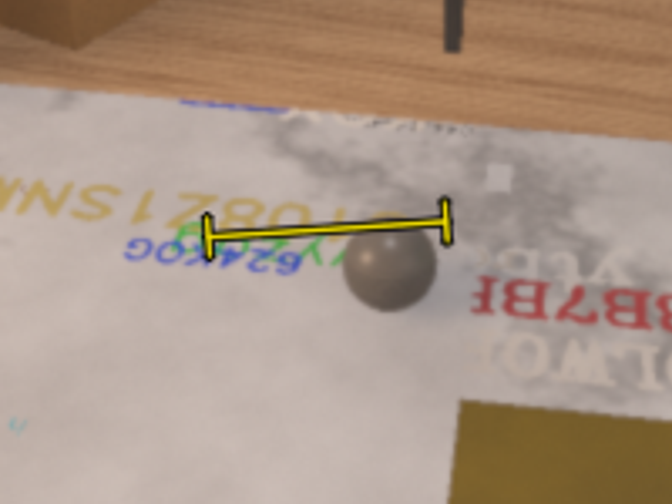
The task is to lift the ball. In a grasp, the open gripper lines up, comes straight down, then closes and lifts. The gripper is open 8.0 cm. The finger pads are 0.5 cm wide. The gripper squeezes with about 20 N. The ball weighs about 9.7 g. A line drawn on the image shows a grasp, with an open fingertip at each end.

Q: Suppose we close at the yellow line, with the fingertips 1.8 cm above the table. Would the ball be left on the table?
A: Yes.
